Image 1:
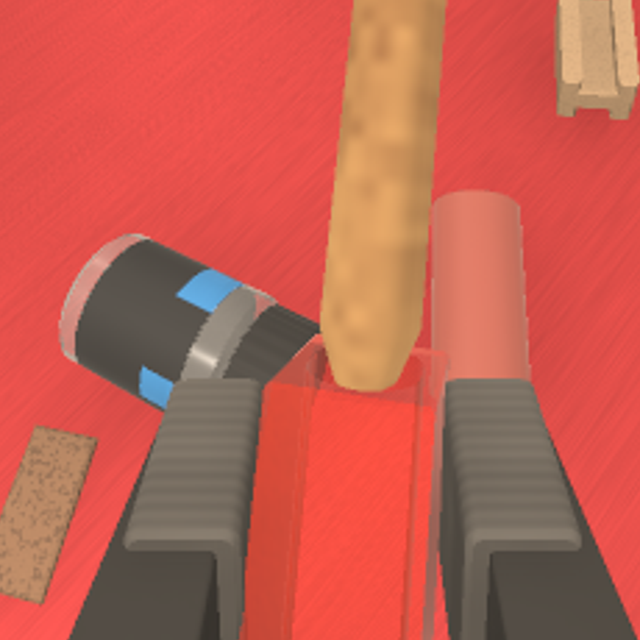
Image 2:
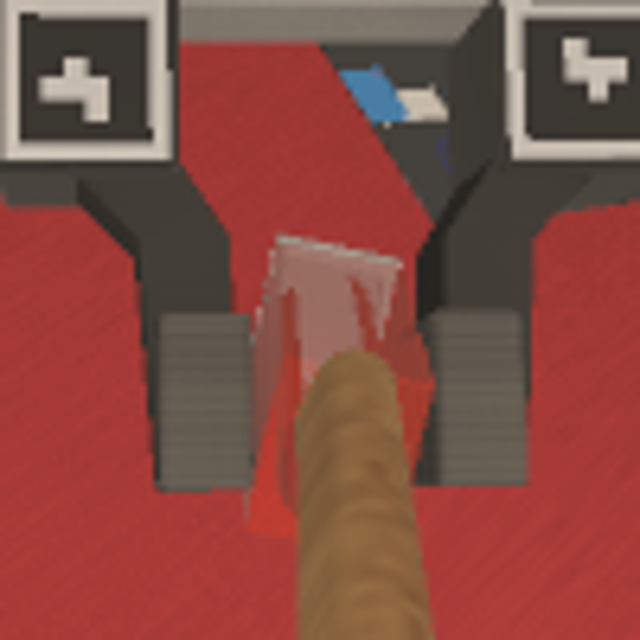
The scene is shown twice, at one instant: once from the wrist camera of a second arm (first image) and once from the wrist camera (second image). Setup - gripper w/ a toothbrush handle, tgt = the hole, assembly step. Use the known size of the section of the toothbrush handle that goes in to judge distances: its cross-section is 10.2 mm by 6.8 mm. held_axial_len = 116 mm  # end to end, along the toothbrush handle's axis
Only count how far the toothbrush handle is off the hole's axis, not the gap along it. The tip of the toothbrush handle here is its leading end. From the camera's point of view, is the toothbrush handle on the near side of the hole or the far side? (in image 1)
The near side.
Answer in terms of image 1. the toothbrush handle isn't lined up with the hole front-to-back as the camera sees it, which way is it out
forward, toward the camera
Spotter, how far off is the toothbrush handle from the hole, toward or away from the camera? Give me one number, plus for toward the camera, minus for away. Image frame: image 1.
+7 mm
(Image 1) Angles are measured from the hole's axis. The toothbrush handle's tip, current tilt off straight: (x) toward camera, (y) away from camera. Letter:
x
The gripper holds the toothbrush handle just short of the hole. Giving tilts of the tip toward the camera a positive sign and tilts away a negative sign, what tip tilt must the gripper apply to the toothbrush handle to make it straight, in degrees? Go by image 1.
-3°
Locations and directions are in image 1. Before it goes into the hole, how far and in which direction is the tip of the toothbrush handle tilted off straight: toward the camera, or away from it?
3° toward the camera
